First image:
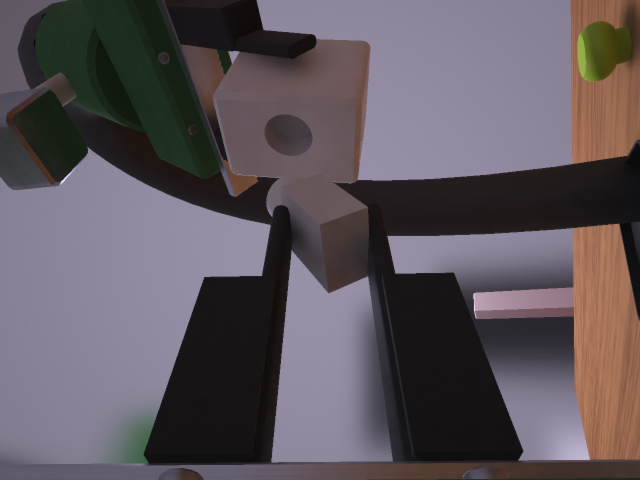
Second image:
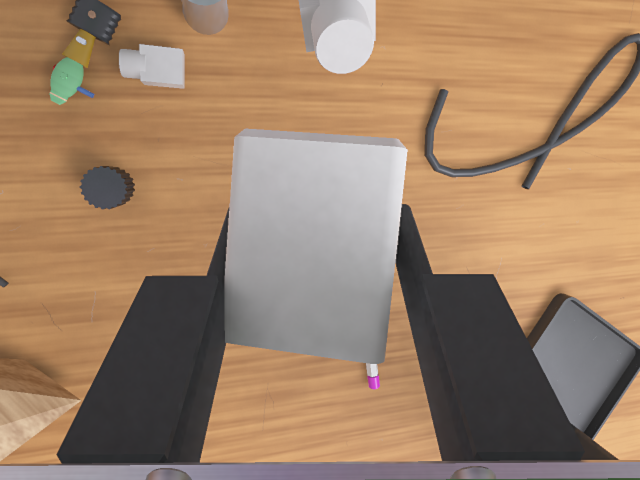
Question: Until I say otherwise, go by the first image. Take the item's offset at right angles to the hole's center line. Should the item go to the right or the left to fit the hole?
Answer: It should go to the left.

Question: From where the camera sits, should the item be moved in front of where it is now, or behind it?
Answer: in front

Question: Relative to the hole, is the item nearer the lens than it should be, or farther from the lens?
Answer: Farther

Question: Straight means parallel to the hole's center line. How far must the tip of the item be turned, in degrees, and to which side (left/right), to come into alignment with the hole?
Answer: 28 degrees, right

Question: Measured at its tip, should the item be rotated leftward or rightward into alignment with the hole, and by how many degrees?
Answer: Rightward, 28°

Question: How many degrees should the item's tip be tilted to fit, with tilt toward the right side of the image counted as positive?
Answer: 28°

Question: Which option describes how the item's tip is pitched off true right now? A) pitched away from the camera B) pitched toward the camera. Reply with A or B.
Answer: A

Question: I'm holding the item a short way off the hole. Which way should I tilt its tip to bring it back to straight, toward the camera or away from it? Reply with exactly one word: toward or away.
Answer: toward
